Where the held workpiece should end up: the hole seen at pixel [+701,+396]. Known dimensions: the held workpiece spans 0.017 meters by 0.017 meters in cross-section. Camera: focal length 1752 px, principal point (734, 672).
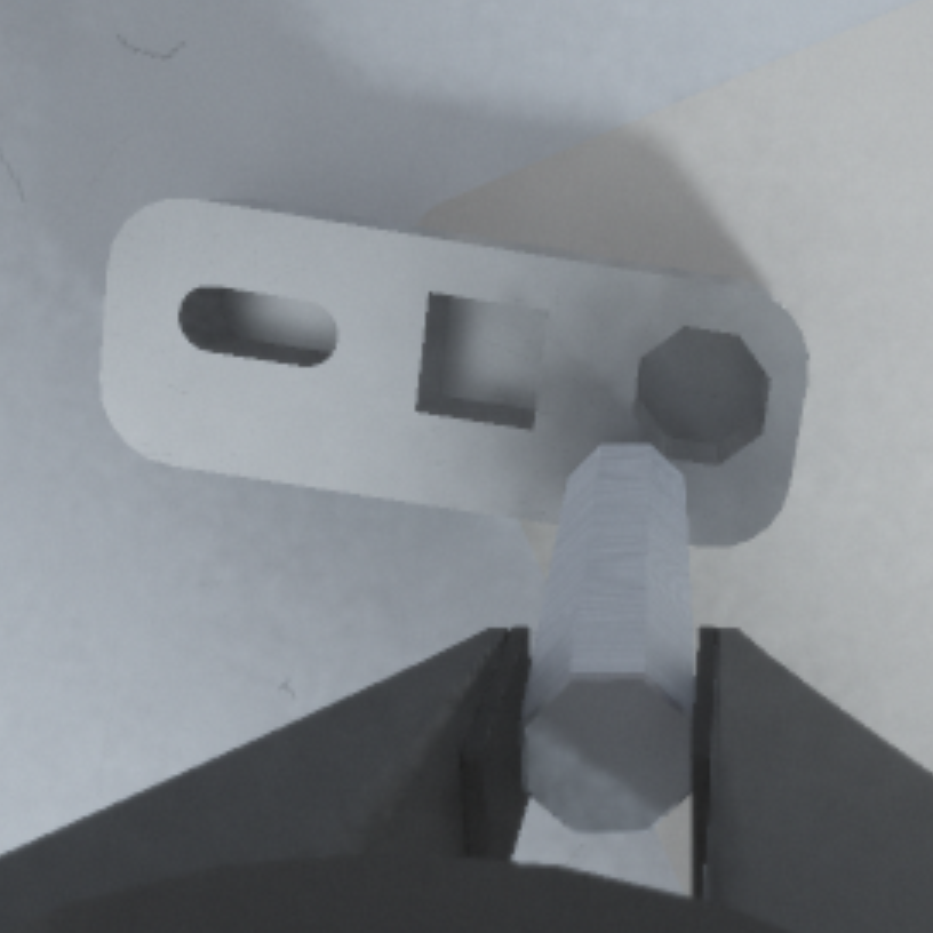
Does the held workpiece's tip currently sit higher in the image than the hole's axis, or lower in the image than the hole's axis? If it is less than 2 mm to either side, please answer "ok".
Lower
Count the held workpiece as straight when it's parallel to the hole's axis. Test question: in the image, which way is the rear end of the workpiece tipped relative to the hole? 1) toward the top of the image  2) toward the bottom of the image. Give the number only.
2
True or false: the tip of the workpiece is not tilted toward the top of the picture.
False
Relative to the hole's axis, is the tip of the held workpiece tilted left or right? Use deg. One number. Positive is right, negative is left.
-1
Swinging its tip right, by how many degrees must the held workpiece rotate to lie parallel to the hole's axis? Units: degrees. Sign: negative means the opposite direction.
1
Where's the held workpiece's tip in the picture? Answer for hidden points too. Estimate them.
(626, 499)
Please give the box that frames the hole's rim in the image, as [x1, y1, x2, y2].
[633, 327, 769, 464]
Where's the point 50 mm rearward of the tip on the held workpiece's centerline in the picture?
(619, 607)
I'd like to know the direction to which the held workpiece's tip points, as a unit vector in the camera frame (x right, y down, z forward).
[-0.04, -0.35, 0.94]
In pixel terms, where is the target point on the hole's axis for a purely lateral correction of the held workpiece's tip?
(701, 401)
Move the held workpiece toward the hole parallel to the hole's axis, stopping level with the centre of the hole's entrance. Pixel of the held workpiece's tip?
(628, 493)
